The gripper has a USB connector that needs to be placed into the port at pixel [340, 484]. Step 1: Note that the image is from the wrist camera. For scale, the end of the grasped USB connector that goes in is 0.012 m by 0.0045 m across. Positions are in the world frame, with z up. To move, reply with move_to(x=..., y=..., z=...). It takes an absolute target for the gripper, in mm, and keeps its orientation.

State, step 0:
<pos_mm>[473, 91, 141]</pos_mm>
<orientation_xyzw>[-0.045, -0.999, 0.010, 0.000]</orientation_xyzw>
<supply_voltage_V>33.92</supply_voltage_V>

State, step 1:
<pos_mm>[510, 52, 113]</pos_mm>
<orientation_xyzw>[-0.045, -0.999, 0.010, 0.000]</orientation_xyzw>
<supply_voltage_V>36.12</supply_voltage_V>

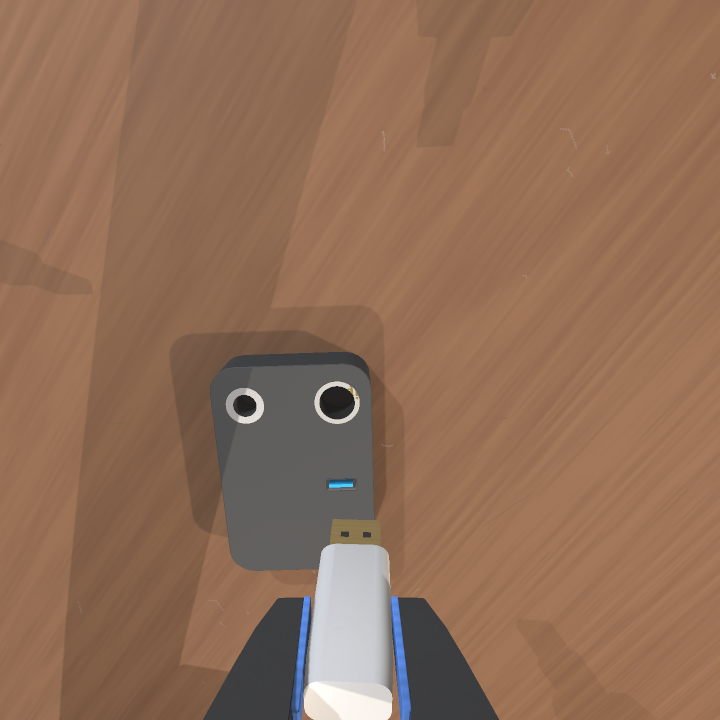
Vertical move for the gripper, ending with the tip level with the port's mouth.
move_to(x=510, y=52, z=44)

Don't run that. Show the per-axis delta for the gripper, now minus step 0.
[37, -39, -28]

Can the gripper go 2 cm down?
move_to(x=510, y=52, z=93)
